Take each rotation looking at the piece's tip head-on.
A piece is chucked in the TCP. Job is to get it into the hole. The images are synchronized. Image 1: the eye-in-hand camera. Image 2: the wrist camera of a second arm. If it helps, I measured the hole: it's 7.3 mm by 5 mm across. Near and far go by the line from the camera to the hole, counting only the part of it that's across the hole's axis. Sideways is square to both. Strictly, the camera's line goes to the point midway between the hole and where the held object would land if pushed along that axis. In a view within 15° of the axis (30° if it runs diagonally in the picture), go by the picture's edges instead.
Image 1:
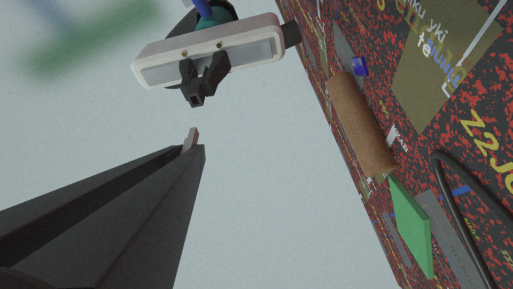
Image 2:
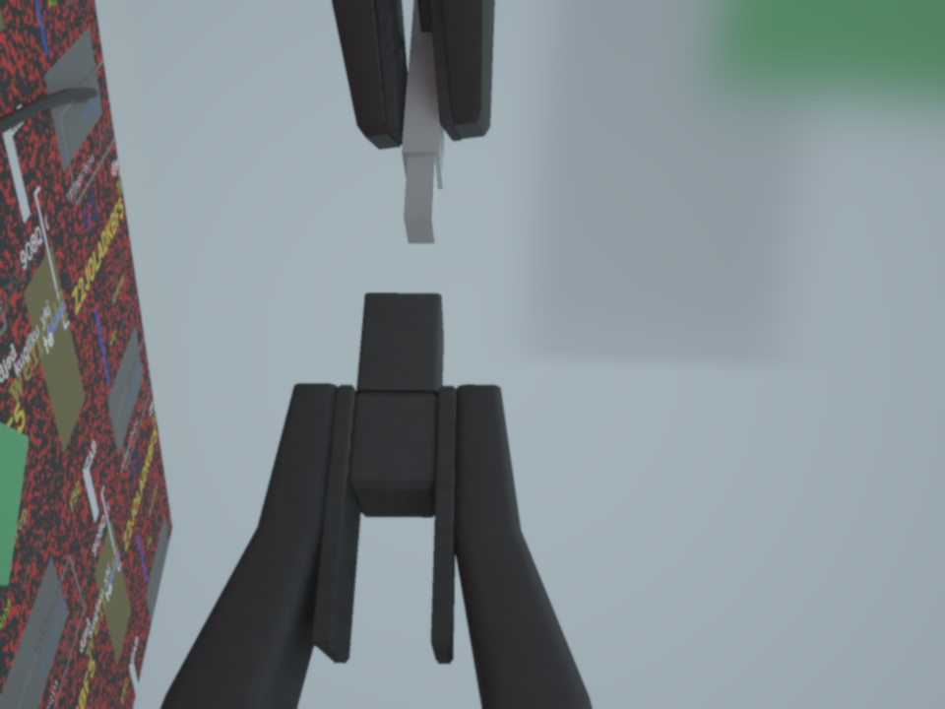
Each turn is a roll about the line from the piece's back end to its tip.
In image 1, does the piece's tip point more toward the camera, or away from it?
Away
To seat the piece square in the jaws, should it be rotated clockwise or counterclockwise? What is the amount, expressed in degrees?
9° counterclockwise
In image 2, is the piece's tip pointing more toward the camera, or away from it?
Toward
